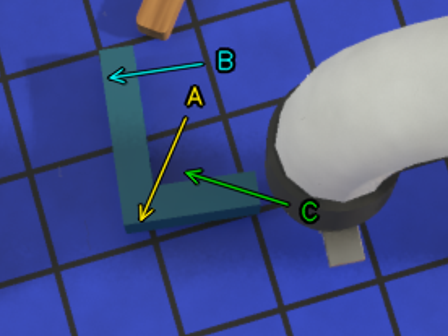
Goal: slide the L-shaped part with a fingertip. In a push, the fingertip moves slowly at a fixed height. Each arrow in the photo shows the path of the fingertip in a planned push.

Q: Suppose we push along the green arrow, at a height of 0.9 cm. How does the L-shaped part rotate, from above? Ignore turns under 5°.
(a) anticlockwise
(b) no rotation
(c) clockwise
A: b
